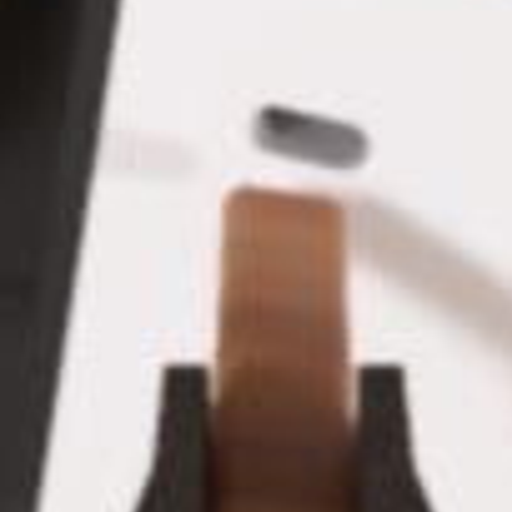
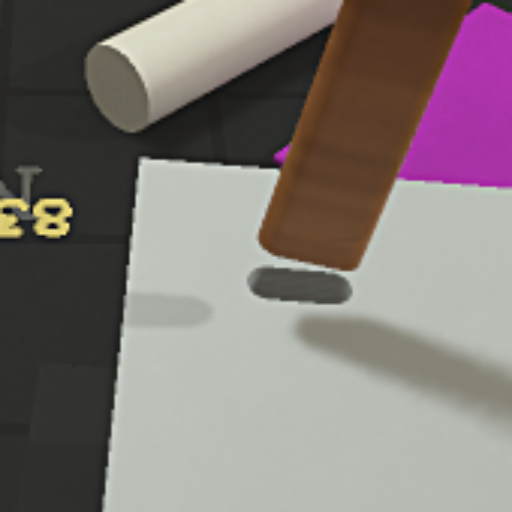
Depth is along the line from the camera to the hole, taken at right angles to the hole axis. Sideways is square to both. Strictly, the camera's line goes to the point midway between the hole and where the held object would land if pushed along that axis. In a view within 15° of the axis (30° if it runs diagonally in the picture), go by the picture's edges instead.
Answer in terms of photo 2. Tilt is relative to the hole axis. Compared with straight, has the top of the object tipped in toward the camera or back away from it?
It has tipped 3 degrees back away from the camera.
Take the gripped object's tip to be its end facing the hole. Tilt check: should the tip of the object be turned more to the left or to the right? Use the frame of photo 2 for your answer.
right
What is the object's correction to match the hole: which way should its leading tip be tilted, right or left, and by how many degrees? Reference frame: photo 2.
Right, 10 degrees
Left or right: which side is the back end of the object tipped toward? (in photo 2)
Right
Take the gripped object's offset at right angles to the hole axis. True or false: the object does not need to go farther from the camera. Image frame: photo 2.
False
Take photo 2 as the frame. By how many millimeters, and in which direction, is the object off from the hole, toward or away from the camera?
2.9 mm toward the camera
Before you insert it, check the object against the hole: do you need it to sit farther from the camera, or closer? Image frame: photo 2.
Farther
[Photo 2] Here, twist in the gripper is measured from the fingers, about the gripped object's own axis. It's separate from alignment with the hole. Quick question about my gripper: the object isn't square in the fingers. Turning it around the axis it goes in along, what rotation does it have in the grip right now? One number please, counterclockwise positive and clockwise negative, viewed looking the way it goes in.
-10°
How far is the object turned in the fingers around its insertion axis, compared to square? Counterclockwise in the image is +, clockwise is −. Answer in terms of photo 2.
-10°
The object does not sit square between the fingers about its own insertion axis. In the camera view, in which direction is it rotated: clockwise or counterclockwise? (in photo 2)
Clockwise
